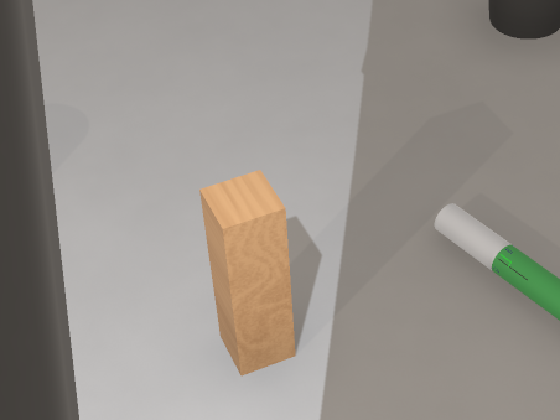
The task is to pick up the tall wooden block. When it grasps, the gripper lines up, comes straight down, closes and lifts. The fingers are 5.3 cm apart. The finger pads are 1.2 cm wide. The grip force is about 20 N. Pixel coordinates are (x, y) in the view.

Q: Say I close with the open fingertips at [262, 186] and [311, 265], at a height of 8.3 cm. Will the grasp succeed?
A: Yes
